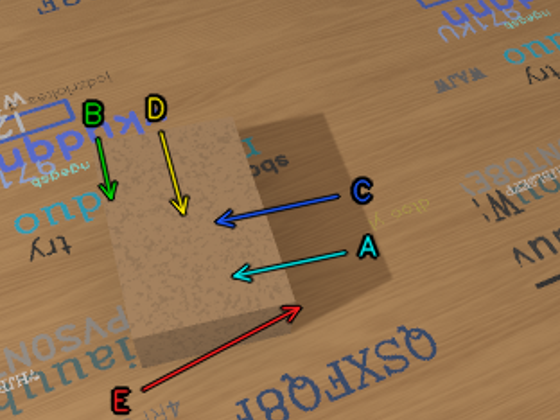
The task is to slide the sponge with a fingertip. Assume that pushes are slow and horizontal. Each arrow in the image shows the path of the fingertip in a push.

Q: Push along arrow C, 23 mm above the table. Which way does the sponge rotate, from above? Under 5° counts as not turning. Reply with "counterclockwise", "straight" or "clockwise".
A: straight
